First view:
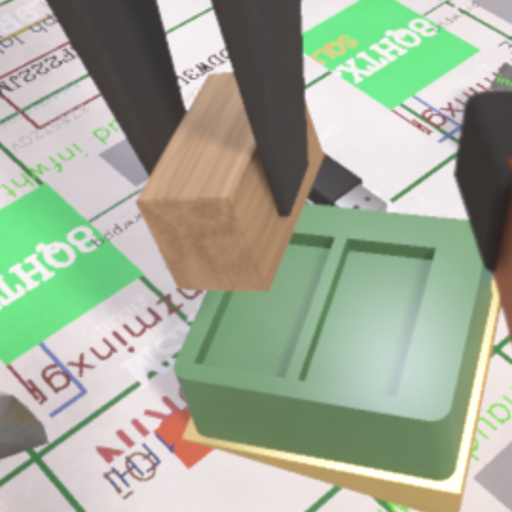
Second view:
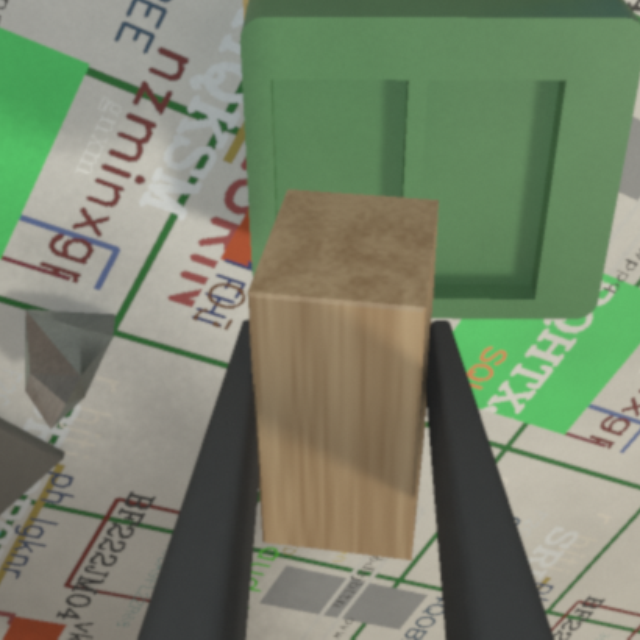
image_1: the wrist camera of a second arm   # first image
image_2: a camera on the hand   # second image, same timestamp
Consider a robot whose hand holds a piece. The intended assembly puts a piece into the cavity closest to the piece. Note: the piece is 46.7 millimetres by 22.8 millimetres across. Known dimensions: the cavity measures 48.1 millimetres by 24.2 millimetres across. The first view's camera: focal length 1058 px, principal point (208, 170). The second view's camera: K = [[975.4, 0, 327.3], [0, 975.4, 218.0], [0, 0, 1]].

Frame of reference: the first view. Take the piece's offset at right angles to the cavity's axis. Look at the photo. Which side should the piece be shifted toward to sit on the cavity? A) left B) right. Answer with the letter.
A
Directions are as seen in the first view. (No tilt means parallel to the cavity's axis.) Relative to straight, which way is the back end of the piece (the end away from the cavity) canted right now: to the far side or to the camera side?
Far side
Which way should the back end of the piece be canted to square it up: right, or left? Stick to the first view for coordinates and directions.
It should be canted right.
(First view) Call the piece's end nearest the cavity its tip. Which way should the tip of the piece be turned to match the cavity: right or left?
Left
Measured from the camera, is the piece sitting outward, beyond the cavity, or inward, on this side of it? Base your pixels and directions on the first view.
Inward
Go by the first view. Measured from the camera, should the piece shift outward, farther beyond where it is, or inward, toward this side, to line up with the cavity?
Outward
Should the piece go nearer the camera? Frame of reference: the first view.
No
